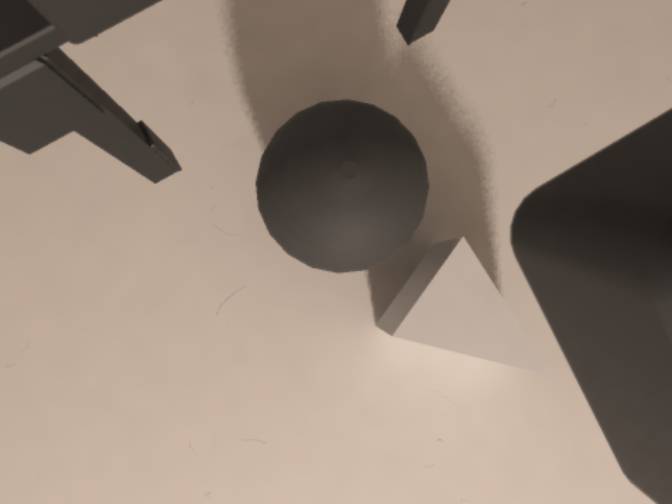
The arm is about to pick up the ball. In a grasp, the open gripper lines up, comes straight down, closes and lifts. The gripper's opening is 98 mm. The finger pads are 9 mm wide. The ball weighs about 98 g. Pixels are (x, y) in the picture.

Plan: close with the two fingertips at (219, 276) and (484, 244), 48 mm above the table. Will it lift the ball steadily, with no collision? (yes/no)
no
